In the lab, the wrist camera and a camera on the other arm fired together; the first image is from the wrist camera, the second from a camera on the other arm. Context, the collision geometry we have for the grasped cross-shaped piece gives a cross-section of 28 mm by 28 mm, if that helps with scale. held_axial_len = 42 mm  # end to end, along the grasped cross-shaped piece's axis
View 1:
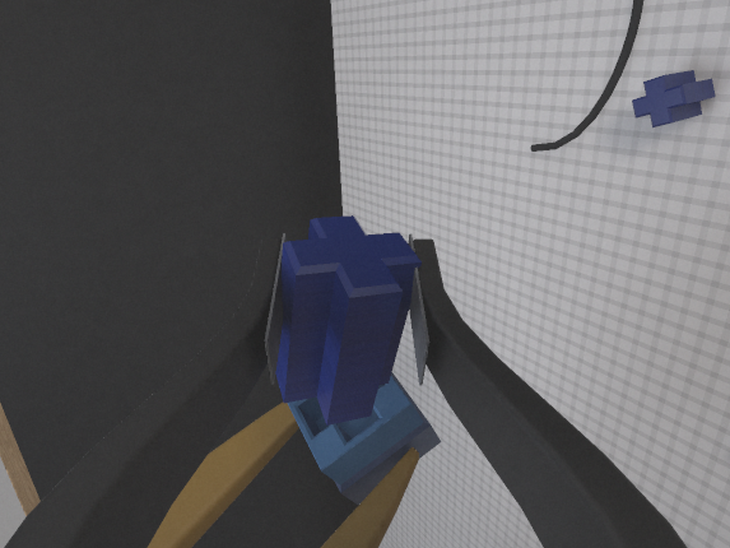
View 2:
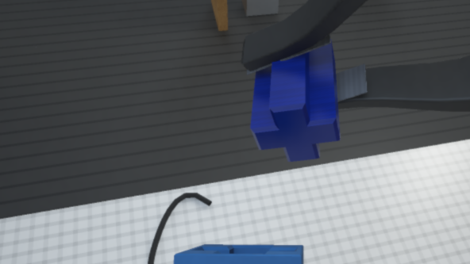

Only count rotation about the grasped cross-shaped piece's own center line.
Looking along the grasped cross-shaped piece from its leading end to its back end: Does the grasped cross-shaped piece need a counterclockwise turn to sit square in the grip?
Yes

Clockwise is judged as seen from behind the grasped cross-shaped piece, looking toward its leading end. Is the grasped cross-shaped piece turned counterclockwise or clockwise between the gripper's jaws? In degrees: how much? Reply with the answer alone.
Counterclockwise, 19°

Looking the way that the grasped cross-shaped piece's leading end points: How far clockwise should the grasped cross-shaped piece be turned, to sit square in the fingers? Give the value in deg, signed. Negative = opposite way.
19

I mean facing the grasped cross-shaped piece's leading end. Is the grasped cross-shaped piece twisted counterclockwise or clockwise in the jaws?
Clockwise
